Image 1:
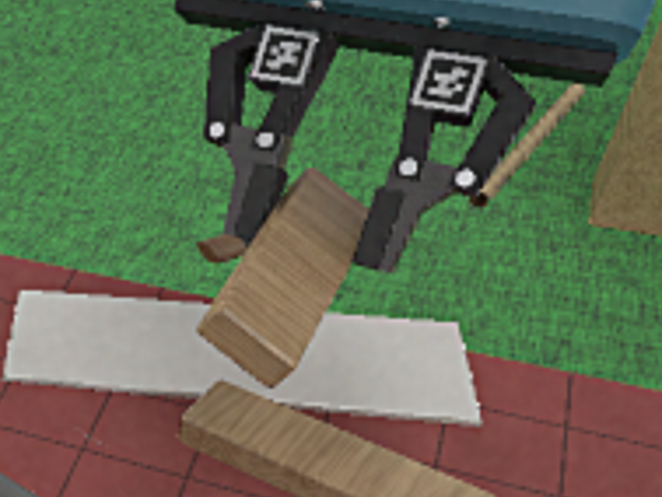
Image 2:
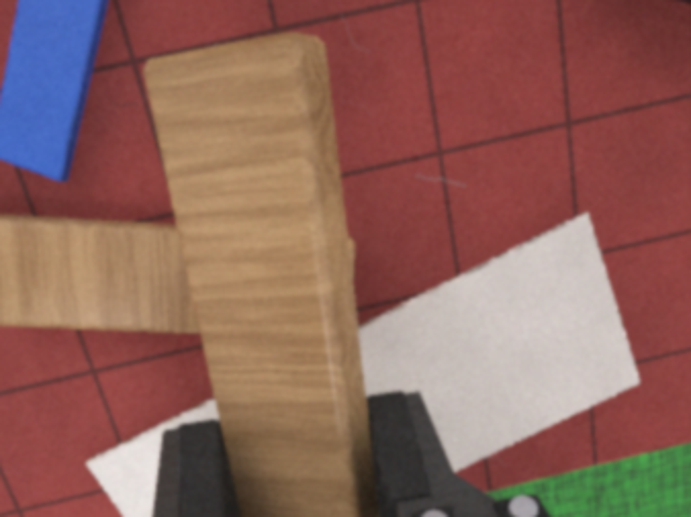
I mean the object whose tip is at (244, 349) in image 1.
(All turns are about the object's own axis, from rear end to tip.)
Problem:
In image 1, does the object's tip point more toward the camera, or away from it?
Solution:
toward
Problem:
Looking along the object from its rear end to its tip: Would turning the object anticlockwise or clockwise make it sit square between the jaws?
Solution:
clockwise
